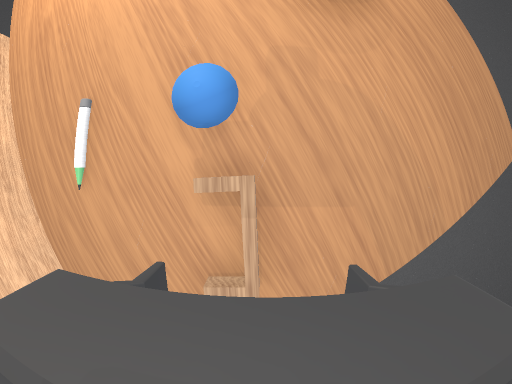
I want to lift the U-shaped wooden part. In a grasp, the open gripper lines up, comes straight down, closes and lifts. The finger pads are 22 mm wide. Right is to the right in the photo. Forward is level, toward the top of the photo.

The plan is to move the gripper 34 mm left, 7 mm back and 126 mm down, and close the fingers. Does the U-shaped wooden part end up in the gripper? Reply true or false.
true
